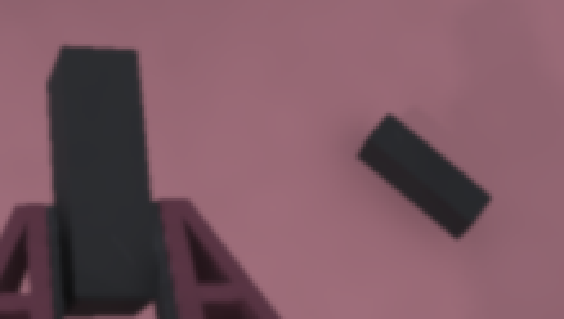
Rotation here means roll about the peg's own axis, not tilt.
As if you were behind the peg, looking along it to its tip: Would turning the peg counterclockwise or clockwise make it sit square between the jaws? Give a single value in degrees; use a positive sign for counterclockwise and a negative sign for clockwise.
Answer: 10
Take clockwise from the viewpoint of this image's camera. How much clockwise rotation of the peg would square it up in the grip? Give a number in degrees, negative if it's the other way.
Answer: -10
